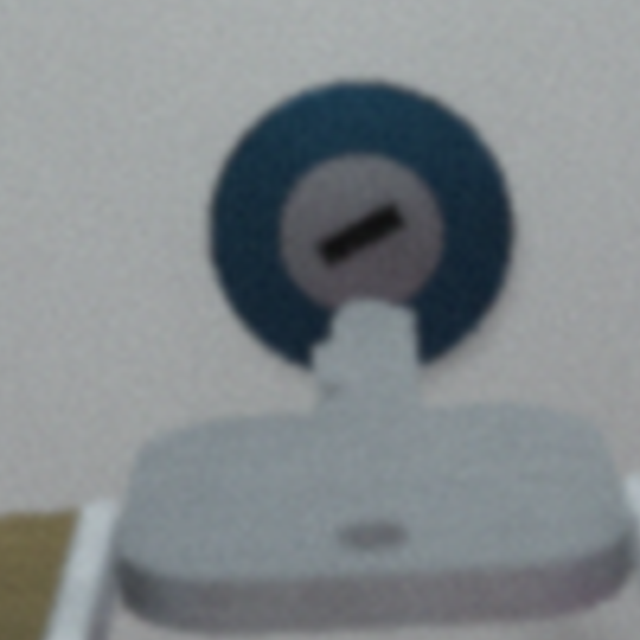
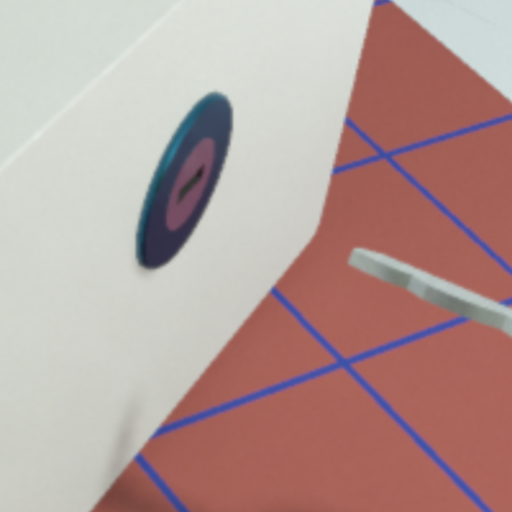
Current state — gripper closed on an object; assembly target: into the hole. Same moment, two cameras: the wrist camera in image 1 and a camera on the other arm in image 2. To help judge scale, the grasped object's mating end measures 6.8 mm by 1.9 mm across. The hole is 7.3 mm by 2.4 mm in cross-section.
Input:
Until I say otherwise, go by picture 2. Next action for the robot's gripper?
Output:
Twist the object 27.3° anticlockwise, as seen from its tail end. Then slide it straight in.
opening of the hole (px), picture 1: (360, 234)
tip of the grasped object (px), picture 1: (362, 315)
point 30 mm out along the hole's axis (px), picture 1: (361, 342)
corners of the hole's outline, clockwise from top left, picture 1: (313, 244), (393, 199), (408, 225), (328, 269)
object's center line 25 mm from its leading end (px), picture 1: (367, 425)
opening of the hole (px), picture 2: (190, 184)
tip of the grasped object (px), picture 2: (352, 255)
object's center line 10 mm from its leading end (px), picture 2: (425, 286)
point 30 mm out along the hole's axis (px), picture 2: (402, 276)
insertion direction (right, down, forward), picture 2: [-0.88, -0.40, 0.26]
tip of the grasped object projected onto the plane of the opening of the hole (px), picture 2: (190, 184)
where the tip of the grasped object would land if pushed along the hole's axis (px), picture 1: (361, 235)
